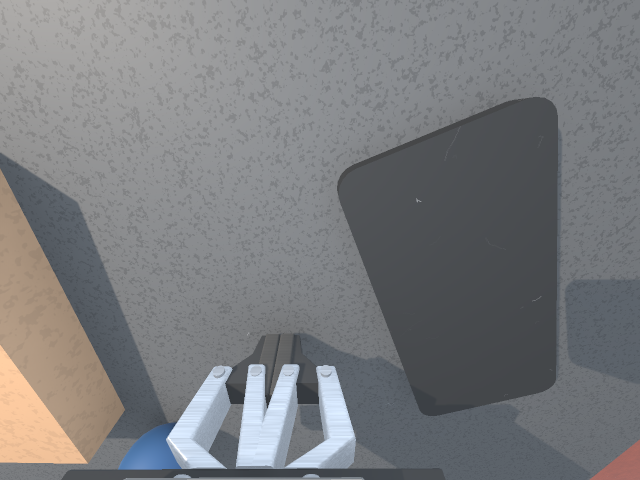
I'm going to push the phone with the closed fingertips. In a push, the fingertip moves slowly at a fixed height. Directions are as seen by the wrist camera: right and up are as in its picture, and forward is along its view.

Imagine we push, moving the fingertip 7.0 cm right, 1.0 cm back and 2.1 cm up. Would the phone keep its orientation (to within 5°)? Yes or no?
Yes

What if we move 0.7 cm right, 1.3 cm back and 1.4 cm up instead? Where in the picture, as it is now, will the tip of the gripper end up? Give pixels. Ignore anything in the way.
(292, 327)
